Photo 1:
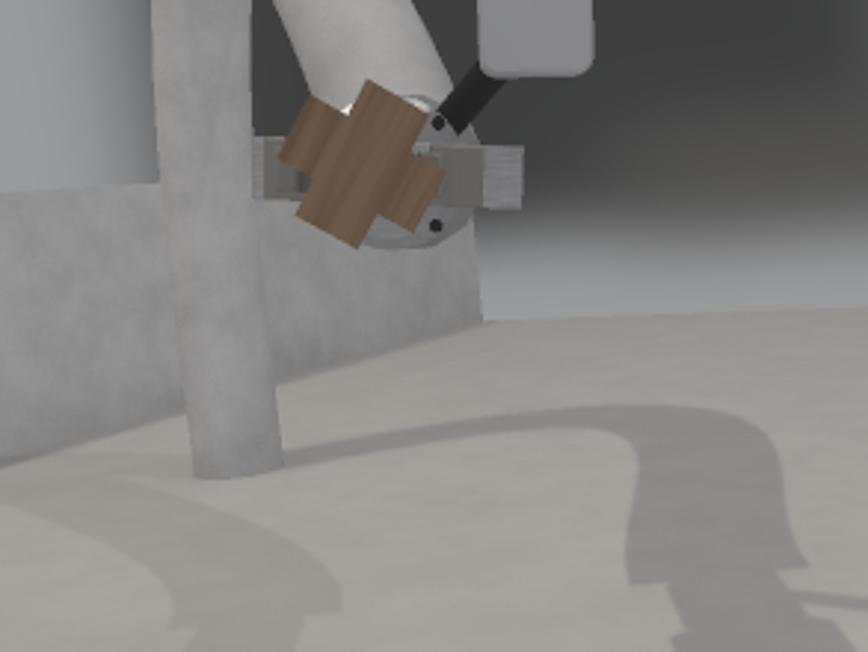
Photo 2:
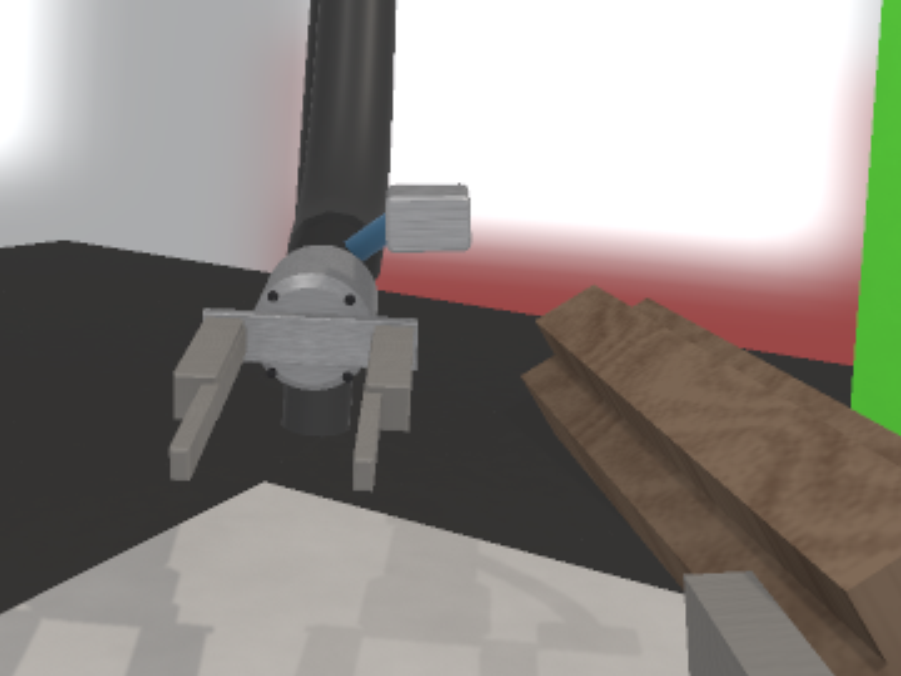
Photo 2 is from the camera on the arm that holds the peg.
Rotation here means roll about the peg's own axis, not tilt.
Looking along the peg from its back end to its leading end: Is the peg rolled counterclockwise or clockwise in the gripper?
counterclockwise
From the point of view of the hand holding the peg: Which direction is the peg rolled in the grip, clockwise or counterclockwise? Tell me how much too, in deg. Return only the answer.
27° counterclockwise
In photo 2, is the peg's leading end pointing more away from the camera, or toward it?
away
